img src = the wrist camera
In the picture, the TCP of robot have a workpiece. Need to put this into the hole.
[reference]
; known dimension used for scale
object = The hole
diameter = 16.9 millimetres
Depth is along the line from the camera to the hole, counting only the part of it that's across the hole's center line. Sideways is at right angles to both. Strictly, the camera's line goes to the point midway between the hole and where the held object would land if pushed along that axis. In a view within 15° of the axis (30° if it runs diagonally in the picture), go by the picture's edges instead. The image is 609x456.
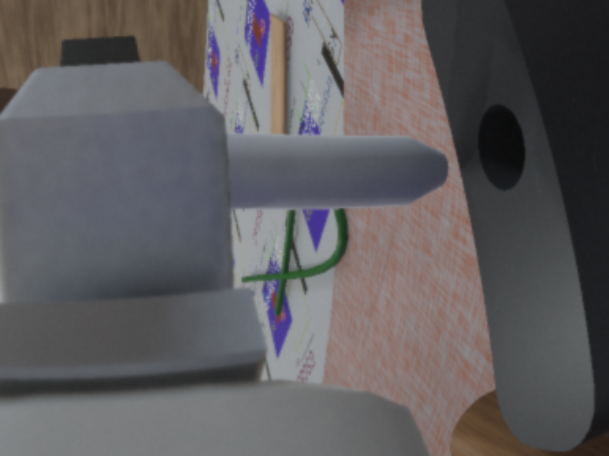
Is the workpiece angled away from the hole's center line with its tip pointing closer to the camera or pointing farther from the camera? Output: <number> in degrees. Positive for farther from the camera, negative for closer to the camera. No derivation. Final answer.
6

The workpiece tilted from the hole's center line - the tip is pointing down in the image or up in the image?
down

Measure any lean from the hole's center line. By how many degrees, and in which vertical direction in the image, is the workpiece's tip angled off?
7° down

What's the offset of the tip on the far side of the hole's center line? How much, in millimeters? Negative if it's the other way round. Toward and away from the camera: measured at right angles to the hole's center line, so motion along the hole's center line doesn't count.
19.1

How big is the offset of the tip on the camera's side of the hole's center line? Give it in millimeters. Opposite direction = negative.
-19.1
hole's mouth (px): (500, 147)
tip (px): (438, 169)
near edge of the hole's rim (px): (524, 141)
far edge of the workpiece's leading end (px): (429, 170)
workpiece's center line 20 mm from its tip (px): (358, 171)
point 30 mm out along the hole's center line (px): (362, 174)
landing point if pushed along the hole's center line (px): (455, 166)
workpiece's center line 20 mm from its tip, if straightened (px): (355, 184)
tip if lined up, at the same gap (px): (482, 151)
